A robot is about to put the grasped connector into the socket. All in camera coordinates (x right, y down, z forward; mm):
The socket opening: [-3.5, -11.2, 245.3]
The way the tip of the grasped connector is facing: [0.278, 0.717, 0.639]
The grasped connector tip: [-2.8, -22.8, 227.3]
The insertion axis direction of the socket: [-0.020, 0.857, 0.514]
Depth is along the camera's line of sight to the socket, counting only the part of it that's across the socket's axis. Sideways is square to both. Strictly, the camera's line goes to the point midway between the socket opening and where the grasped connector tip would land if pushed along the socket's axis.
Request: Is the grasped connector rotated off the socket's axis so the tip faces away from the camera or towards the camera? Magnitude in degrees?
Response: away, 11°

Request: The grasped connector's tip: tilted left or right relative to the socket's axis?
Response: right

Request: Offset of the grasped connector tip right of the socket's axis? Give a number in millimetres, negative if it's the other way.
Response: 0

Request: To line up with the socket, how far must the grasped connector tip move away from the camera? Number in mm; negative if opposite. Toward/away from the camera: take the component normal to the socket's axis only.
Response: 10
